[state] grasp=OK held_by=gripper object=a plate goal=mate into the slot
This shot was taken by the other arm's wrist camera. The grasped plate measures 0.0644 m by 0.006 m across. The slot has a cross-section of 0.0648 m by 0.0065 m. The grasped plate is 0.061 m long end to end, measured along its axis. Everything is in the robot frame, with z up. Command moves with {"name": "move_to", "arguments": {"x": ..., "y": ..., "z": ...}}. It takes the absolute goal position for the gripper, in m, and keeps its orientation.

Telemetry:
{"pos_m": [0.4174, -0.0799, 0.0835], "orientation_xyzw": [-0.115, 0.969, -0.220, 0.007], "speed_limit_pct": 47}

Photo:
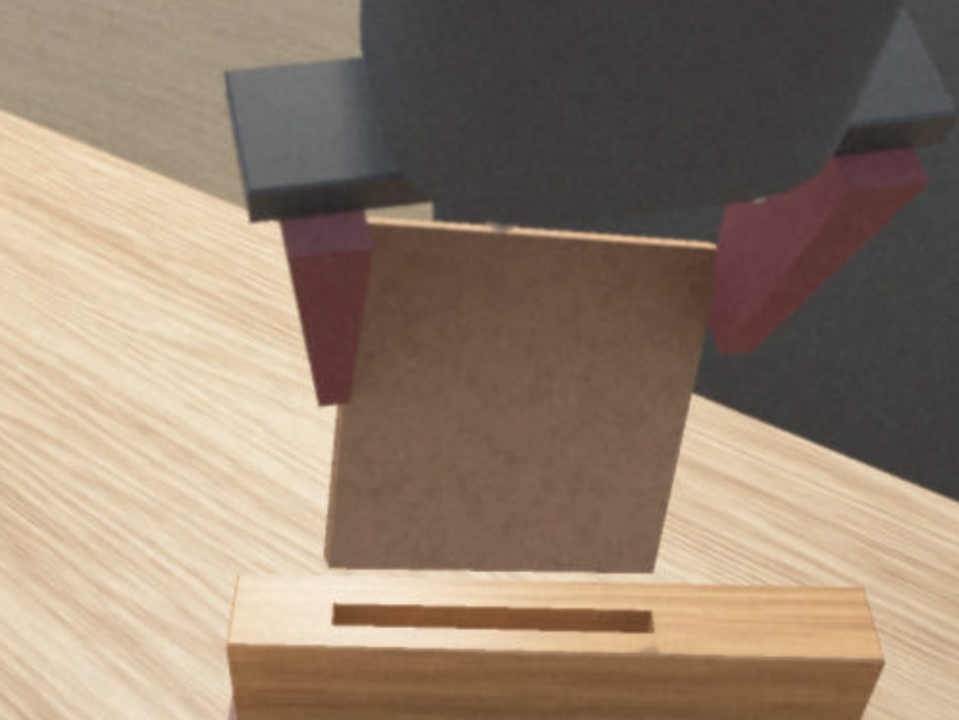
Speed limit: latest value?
47%
